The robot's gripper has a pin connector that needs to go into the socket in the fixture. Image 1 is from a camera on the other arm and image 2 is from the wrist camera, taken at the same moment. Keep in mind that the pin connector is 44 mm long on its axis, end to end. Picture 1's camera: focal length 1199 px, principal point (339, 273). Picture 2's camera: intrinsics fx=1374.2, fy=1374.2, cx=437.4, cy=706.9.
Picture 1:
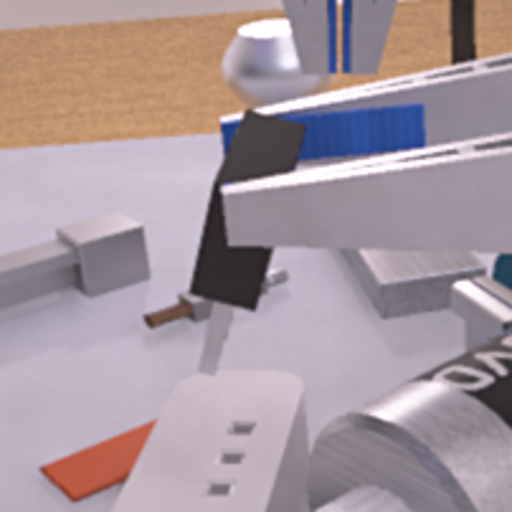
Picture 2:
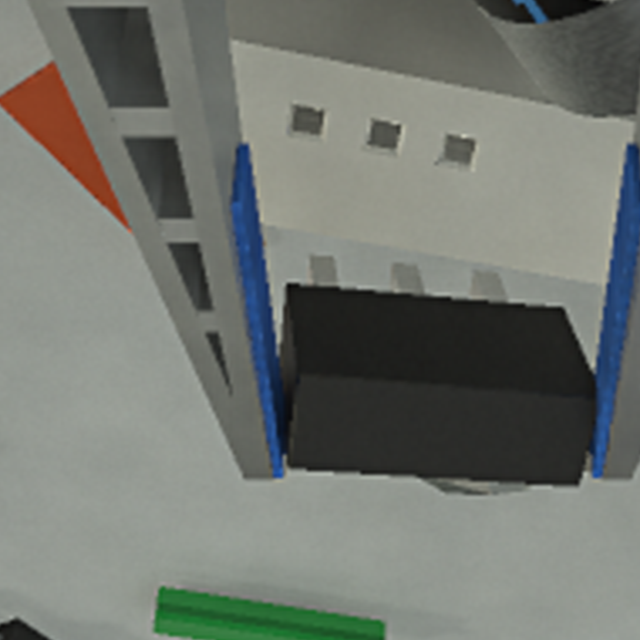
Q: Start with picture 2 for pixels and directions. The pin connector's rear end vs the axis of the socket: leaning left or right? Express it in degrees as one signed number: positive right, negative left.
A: 7.0
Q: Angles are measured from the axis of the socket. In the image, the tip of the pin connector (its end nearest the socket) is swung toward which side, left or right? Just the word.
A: left
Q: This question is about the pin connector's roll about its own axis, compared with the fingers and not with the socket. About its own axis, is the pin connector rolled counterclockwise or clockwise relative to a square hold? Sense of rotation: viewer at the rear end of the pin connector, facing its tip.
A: clockwise
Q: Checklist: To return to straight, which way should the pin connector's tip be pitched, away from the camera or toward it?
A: The tip should be pitched 18.0° toward the camera.
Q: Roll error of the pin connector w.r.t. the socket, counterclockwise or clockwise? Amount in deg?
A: counterclockwise, 2.5°
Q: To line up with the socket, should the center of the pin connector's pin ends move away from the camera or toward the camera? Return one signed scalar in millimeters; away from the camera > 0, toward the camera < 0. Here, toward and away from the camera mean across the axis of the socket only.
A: 0.8
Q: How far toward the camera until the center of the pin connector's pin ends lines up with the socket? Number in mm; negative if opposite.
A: -0.8
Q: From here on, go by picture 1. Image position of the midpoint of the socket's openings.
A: (230, 456)
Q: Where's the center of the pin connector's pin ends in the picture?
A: (218, 338)
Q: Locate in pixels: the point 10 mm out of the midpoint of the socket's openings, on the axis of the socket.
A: (225, 417)
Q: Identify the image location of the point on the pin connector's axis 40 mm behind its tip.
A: (259, 167)
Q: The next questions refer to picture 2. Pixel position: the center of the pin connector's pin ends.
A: (402, 275)
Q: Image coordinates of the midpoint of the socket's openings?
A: (384, 138)
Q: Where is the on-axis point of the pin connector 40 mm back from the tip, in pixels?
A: (441, 418)
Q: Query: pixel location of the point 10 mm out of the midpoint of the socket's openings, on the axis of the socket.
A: (383, 181)
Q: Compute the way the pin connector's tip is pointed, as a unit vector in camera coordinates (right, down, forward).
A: [-0.14, -0.67, 0.73]
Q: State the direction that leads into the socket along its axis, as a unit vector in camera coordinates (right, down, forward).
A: [0.00, -0.87, 0.50]
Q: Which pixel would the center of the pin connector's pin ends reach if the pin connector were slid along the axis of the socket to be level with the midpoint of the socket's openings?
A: (405, 134)
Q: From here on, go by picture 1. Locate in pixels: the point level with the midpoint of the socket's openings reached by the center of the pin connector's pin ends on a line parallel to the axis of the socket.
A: (234, 464)
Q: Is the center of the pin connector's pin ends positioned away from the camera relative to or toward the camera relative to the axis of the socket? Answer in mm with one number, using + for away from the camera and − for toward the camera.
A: -3.3
